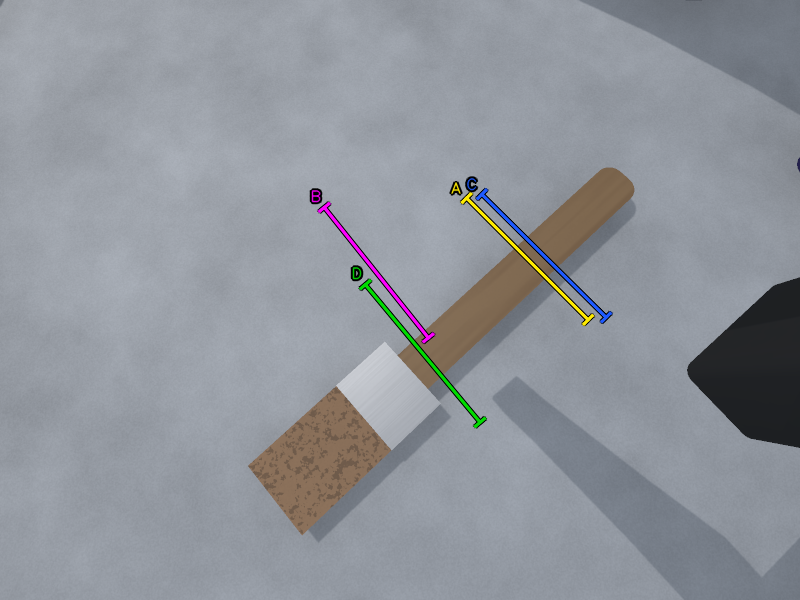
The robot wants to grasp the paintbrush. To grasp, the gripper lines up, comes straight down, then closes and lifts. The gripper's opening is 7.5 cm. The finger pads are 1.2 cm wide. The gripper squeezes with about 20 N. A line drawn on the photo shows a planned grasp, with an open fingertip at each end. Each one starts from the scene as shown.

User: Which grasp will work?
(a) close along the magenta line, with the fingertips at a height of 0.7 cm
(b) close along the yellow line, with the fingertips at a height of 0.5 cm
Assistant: (b)
